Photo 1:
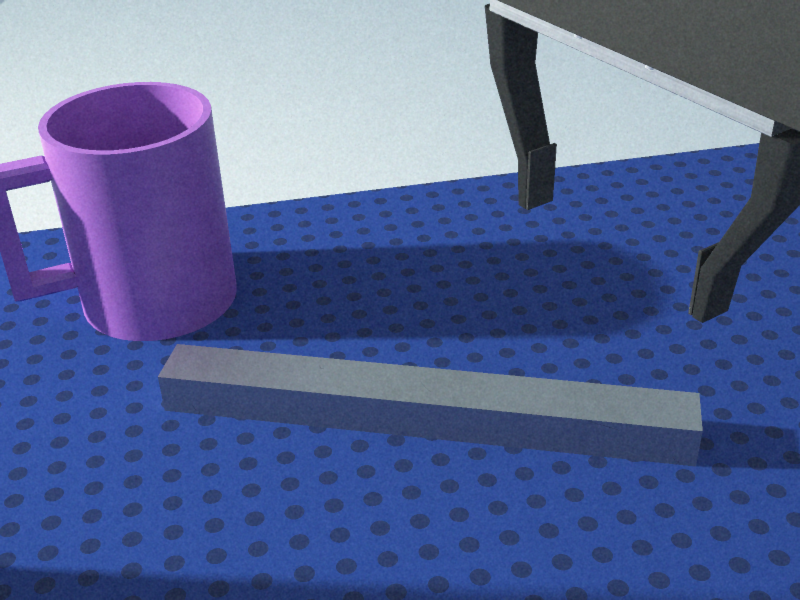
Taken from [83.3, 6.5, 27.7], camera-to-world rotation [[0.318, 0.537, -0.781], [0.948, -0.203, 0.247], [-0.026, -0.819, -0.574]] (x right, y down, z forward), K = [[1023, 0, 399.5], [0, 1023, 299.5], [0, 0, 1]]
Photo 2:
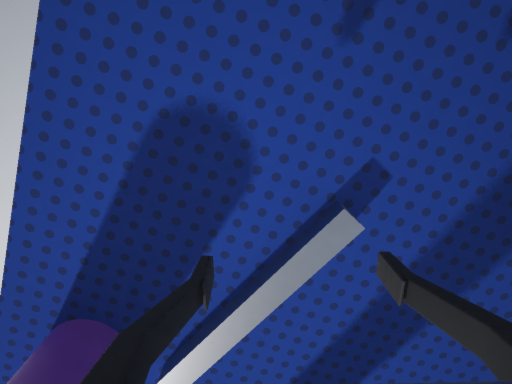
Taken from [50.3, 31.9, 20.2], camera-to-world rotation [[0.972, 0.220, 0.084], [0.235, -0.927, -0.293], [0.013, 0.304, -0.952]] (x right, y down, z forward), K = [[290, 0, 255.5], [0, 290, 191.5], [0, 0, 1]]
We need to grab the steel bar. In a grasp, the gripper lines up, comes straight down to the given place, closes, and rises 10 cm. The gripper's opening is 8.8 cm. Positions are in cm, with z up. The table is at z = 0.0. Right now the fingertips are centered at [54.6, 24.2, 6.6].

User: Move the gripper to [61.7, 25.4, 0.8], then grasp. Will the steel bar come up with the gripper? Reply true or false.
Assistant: false

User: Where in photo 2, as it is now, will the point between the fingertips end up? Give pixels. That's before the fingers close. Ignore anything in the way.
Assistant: [381, 227]

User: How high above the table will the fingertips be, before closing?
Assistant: 0.8 cm

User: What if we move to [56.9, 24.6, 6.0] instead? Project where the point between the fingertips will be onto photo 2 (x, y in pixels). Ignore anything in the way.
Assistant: [336, 262]

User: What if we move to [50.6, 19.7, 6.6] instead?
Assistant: [207, 319]
